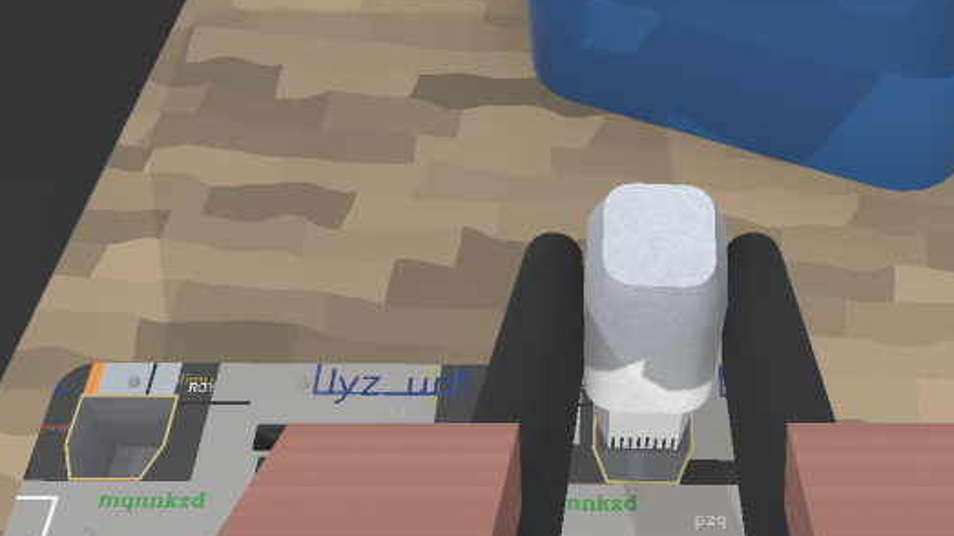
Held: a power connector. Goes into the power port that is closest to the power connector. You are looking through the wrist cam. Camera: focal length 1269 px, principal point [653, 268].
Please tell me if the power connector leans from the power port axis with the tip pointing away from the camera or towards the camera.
away
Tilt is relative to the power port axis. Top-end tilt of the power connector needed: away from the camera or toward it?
The top end needs tilting 5° away from the camera.
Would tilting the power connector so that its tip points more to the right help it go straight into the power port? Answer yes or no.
yes
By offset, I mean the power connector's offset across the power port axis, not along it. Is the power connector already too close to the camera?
Yes
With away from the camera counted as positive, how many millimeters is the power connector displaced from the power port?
-1.1 mm
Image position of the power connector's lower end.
[642, 405]
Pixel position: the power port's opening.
[642, 439]
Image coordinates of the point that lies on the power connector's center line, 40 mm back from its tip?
[656, 268]
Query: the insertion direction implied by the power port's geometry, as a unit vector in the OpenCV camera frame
[0.00, 0.61, 0.79]
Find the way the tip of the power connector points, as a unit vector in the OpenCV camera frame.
[-0.05, 0.54, 0.84]
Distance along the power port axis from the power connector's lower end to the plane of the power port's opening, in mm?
12.5 mm
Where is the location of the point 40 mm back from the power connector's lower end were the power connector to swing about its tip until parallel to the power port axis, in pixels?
[640, 247]
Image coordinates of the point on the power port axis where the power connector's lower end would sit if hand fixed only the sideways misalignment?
[642, 399]
